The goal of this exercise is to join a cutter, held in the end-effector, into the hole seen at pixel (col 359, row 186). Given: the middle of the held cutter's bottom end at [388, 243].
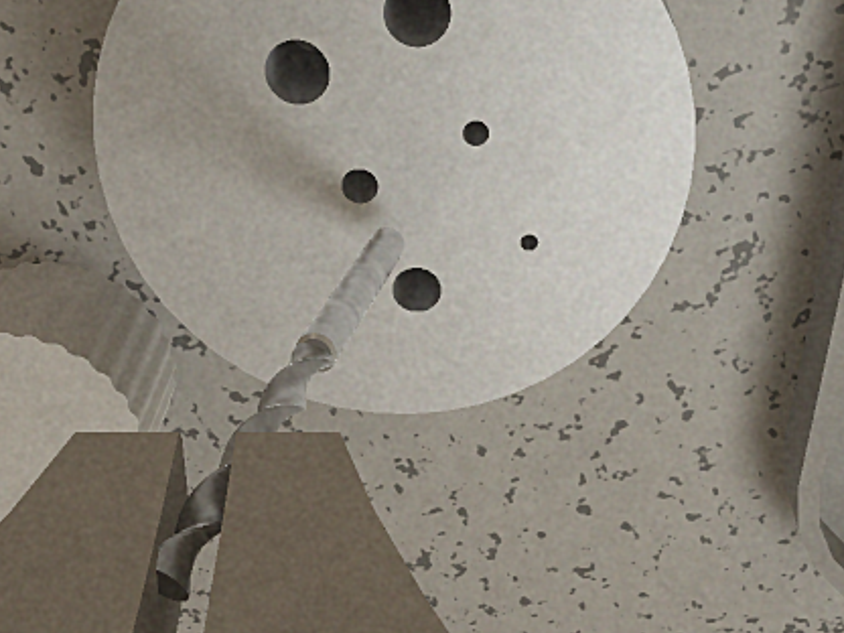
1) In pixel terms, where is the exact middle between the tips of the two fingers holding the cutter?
[214, 483]
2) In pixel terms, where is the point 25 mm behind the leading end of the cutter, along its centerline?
[322, 342]
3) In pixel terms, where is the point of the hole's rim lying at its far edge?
[356, 203]
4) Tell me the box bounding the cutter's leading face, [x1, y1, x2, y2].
[371, 226, 405, 260]
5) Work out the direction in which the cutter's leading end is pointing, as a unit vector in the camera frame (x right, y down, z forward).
[0.21, -0.46, 0.86]
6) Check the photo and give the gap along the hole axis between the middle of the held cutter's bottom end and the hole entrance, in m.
0.0041
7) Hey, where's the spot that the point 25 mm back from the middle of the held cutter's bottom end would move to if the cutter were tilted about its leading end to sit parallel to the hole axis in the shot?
[365, 378]
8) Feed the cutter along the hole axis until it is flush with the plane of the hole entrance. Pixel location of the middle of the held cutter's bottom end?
[391, 224]
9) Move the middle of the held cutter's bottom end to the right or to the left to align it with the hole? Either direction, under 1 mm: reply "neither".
Left
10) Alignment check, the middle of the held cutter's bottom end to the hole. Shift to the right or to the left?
Left
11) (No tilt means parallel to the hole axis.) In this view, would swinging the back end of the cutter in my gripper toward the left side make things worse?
Yes
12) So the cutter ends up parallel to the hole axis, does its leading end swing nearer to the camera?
Yes
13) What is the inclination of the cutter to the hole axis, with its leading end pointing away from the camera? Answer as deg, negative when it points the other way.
5
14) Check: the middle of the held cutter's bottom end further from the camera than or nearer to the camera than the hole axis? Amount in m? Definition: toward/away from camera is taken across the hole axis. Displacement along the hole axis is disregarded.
0.0033 m further
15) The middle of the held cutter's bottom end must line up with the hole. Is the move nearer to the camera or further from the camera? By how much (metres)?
0.0033 m nearer
